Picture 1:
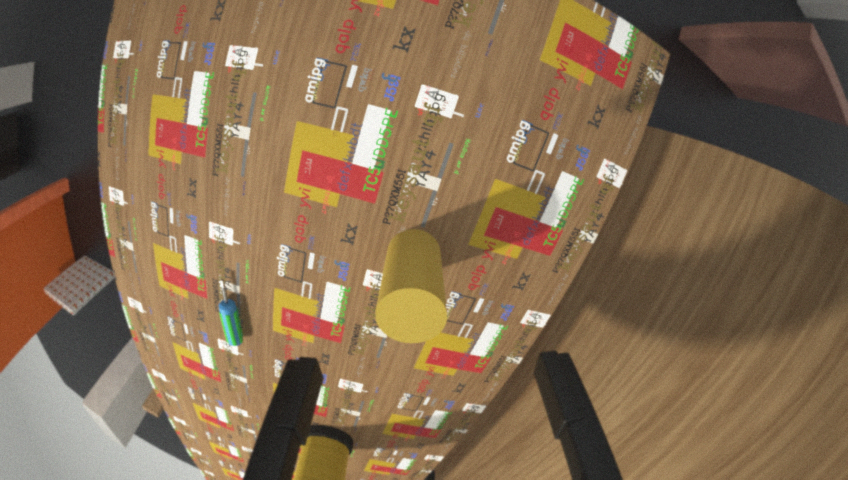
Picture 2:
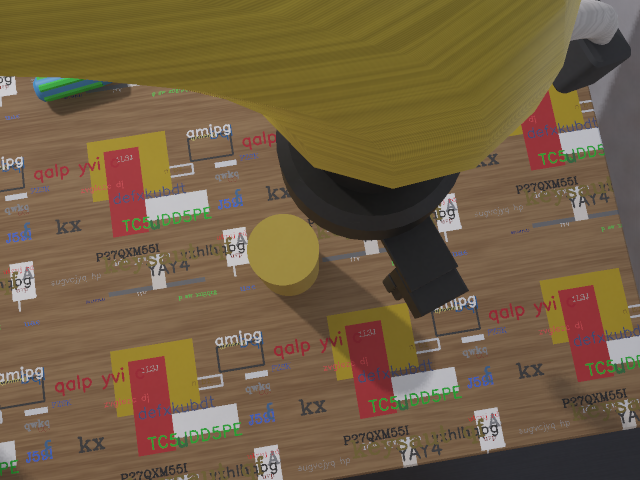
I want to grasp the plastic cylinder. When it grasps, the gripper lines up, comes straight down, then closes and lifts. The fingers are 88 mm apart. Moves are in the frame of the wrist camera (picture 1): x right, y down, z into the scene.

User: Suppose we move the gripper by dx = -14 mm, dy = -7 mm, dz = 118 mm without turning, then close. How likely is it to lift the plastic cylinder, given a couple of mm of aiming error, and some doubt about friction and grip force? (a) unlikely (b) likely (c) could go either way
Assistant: b
